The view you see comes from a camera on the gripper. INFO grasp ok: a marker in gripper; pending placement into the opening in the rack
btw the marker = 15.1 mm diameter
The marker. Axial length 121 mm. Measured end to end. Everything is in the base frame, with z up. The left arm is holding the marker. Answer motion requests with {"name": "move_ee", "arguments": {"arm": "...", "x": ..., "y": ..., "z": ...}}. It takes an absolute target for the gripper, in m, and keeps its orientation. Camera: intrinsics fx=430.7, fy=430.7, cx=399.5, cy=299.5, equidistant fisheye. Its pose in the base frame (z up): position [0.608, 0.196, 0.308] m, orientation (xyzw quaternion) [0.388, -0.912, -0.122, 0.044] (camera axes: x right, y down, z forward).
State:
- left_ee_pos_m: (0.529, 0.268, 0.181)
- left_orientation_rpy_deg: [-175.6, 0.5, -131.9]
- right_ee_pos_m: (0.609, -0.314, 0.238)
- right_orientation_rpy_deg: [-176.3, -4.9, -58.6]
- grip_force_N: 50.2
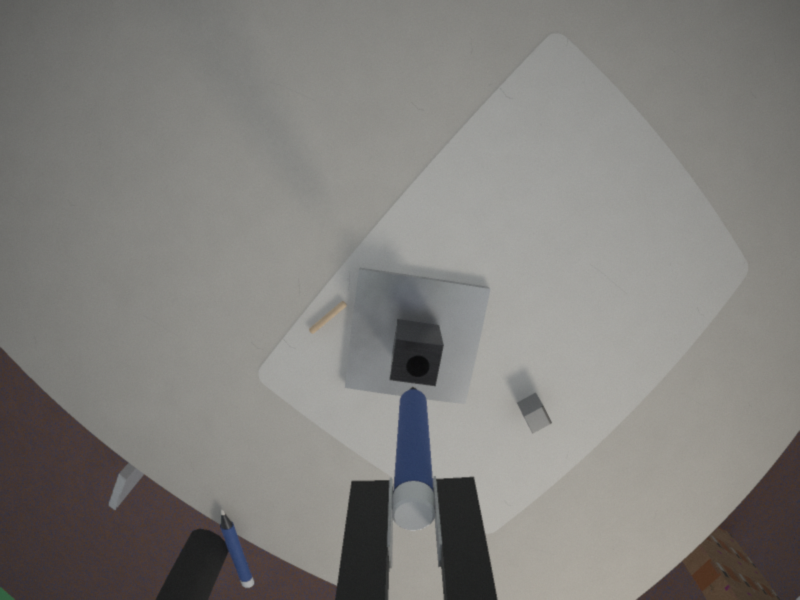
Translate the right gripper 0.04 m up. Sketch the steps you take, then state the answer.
Now at (0.609, -0.314, 0.238)
Move by (0.000, 0.000, 0.040)
x: 0.609 + 0.000 = 0.609
y: -0.314 + 0.000 = -0.314
z: 0.238 + 0.040 = 0.278
Final answer: {"name": "move_ee", "arguments": {"arm": "right", "x": 0.609, "y": -0.314, "z": 0.278}}
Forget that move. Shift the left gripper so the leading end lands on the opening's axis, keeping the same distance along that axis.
{"name": "move_ee", "arguments": {"arm": "left", "x": 0.528, "y": 0.264, "z": 0.181}}
